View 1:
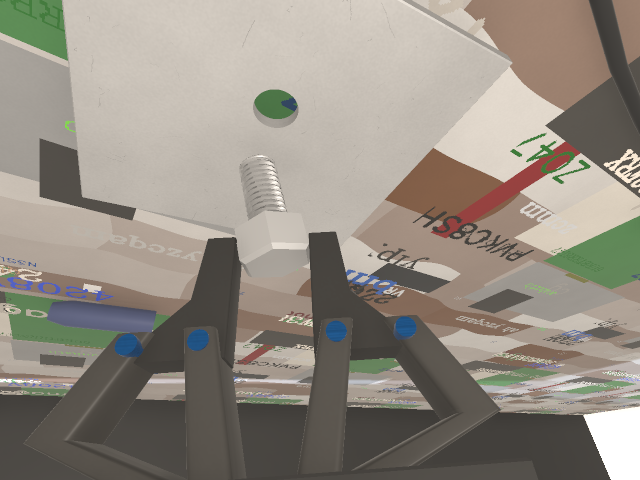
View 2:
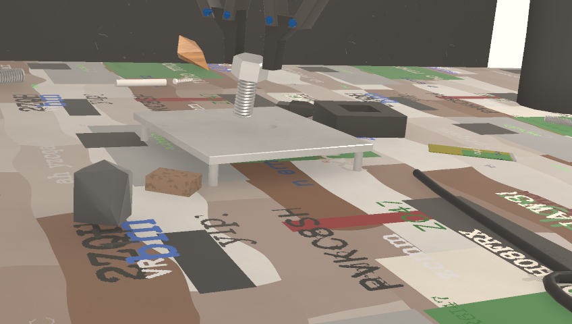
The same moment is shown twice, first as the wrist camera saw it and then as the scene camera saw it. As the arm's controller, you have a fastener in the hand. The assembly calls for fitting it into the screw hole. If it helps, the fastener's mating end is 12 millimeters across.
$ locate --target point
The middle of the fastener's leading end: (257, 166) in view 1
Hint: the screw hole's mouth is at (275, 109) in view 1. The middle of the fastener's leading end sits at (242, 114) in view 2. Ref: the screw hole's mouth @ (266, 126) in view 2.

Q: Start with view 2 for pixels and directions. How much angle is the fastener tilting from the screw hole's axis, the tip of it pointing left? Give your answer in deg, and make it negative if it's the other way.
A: 6.2
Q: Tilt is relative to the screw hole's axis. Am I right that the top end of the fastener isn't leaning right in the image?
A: No
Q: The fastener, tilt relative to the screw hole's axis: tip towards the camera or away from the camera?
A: away
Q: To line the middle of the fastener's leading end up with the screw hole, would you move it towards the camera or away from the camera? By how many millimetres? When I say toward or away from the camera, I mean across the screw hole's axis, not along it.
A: away, 8.3 mm
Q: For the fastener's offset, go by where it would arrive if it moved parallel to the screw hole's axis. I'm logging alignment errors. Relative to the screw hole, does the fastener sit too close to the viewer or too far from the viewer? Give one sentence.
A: It sits too close to the viewer.
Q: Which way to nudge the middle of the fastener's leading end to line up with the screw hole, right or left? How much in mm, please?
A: right, 14.8 mm
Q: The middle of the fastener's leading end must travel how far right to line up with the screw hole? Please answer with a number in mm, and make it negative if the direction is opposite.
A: 14.8
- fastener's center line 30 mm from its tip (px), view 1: (274, 246)
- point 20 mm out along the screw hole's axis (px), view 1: (274, 156)
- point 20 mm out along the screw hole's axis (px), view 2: (268, 93)
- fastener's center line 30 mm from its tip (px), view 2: (250, 67)
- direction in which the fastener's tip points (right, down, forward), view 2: [-0.19, 0.89, 0.42]
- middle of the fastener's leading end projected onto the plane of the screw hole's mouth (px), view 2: (241, 127)
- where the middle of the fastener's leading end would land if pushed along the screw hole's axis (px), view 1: (258, 149)
